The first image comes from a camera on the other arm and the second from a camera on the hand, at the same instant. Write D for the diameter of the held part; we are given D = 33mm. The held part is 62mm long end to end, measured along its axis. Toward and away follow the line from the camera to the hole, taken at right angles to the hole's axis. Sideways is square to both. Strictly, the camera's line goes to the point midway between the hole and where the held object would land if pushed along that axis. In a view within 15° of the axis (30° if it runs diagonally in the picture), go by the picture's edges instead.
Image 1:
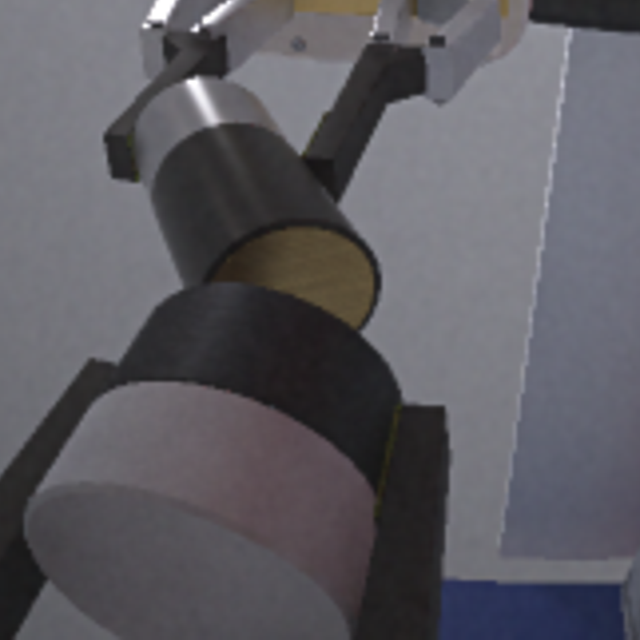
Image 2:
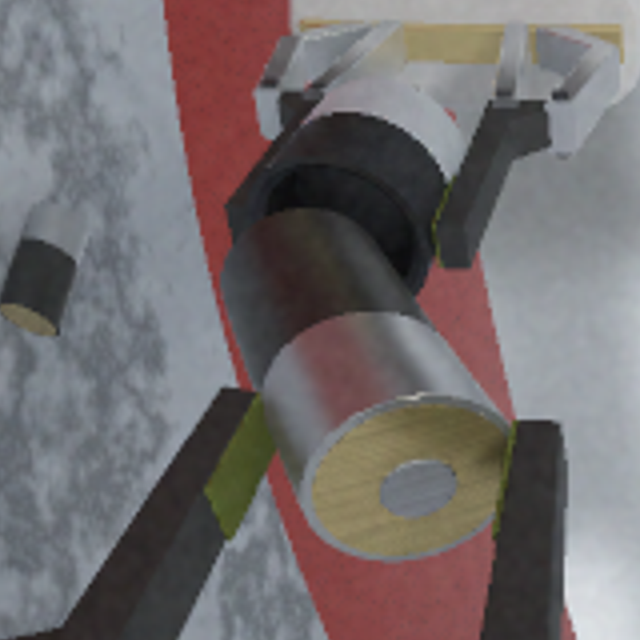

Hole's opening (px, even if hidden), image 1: x=268, y=386
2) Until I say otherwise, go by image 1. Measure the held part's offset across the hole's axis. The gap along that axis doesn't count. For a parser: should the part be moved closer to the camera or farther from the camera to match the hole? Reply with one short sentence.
It should be moved farther from the camera.
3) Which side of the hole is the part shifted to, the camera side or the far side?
The camera side, 2.2 mm.
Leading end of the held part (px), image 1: x=292, y=299
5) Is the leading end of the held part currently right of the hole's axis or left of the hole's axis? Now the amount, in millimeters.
Left, 1.7 mm
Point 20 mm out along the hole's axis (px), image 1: x=298, y=313
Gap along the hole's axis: 20.3 mm
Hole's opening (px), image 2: x=335, y=240
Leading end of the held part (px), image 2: x=304, y=282
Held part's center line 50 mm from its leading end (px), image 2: x=389, y=440
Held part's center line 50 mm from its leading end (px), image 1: x=216, y=166
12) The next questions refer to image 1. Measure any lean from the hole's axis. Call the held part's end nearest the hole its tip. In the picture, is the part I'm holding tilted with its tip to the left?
No
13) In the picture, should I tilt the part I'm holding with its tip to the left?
Yes
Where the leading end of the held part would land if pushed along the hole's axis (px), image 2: x=335, y=230
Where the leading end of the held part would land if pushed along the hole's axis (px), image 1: x=261, y=373
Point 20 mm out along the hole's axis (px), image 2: x=304, y=292
